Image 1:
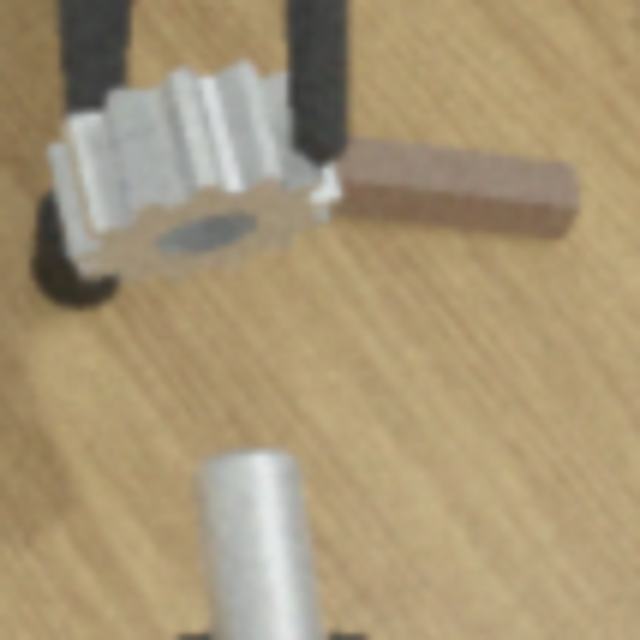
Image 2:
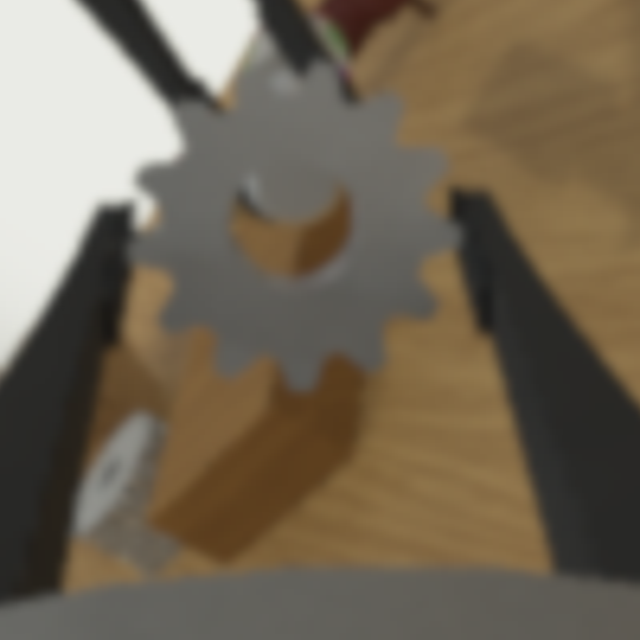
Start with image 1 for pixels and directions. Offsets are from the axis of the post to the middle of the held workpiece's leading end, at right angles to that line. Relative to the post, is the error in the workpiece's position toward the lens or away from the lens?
Toward the lens

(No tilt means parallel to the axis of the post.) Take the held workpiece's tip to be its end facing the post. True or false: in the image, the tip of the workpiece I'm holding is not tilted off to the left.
True

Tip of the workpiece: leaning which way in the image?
Right

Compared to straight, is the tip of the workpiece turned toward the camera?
No
